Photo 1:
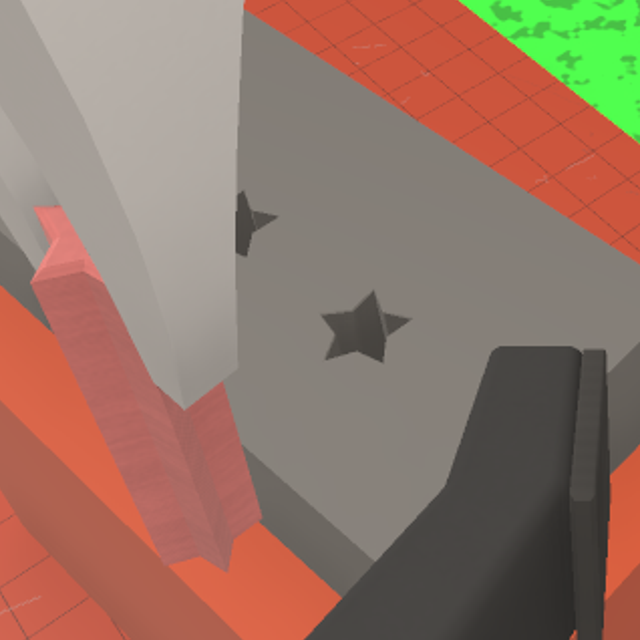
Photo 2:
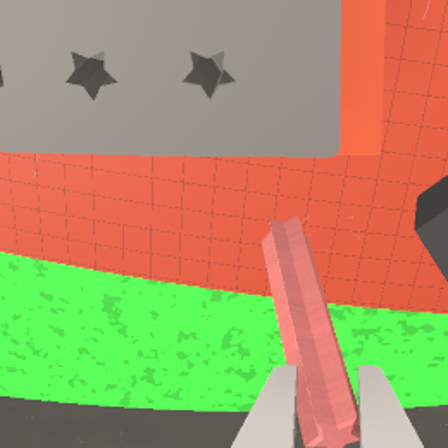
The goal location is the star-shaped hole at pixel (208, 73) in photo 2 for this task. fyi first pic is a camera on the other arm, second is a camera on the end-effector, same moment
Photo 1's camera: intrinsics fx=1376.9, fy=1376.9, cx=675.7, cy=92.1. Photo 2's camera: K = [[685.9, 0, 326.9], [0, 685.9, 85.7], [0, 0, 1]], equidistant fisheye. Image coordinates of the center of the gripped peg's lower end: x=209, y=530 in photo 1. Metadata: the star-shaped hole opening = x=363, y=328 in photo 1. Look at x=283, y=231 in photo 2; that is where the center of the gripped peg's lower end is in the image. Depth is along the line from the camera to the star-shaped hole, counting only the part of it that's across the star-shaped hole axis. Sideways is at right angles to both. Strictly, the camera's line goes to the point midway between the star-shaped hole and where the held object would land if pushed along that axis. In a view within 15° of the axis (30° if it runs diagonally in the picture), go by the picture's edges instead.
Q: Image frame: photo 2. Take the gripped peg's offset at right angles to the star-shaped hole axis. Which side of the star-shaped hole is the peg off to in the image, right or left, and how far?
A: Right, 27.5 mm
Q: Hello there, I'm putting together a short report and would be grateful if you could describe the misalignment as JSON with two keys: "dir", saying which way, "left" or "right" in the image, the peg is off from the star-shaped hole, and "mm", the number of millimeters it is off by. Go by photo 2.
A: {"dir": "right", "mm": 27.5}
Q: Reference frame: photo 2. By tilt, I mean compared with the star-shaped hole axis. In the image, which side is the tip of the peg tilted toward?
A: Left
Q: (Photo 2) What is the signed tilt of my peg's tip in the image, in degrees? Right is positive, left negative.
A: -11°
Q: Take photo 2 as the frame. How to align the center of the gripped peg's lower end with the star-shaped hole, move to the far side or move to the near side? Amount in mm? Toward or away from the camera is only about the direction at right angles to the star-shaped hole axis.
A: near side, 31.4 mm
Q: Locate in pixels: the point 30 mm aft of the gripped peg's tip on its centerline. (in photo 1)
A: x=168, y=421
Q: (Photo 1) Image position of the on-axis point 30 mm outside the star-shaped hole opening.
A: x=327, y=189
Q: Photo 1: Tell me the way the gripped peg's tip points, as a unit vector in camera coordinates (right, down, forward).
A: [-0.13, 0.61, 0.78]
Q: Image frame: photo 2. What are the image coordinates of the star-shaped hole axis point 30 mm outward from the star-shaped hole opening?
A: x=186, y=124
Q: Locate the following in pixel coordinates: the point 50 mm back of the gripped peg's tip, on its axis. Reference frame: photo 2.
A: x=320, y=375
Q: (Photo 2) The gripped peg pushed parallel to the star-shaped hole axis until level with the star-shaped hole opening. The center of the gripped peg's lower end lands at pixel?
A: x=286, y=201
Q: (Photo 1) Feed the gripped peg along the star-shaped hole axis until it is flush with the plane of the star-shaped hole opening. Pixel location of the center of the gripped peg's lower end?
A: x=236, y=589
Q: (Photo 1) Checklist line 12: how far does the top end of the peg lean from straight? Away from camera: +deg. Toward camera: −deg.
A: -11°
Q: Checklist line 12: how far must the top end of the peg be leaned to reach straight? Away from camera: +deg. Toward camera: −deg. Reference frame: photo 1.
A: 11°
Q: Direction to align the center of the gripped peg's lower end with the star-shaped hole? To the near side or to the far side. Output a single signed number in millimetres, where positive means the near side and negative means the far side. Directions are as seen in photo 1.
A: -32.5
